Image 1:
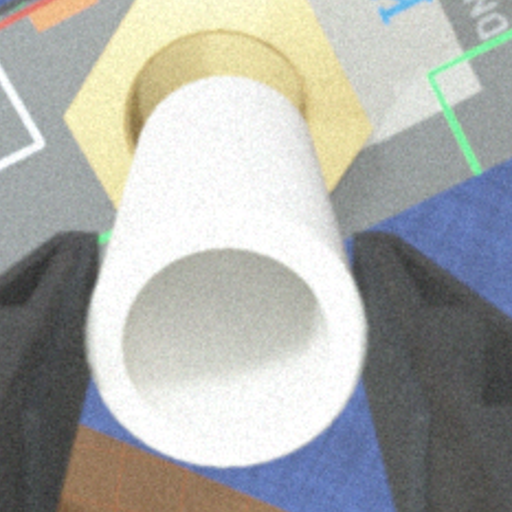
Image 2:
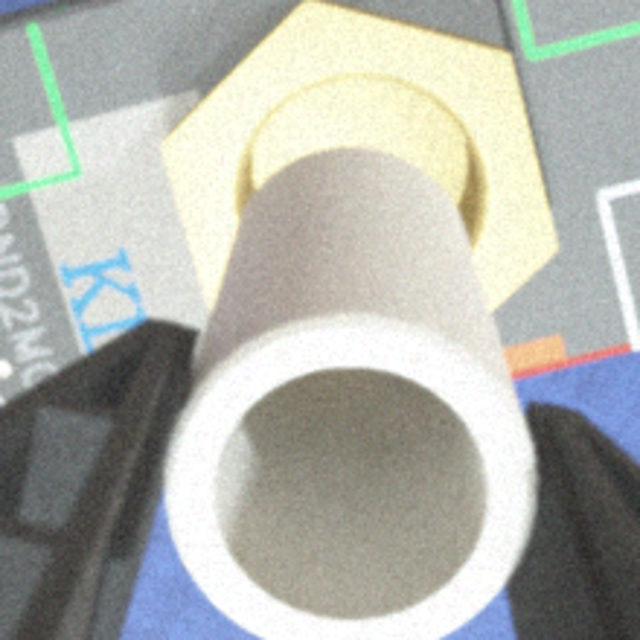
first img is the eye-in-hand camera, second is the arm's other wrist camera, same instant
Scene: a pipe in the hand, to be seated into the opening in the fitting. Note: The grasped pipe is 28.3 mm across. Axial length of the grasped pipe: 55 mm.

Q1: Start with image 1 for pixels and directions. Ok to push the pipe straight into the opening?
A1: Yes. It's lined up and straight, so slide it straight in.
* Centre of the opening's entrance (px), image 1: (218, 123)
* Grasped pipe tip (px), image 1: (226, 163)
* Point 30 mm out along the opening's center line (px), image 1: (217, 180)
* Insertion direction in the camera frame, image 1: [0.00, -0.18, 0.98]
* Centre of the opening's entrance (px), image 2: (360, 197)
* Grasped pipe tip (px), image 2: (350, 261)
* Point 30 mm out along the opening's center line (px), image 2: (363, 269)
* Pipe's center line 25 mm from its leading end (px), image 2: (350, 343)
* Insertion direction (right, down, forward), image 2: [0.00, -0.18, 0.98]
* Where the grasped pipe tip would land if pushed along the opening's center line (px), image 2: (349, 202)
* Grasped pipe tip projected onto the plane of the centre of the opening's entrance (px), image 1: (226, 118)
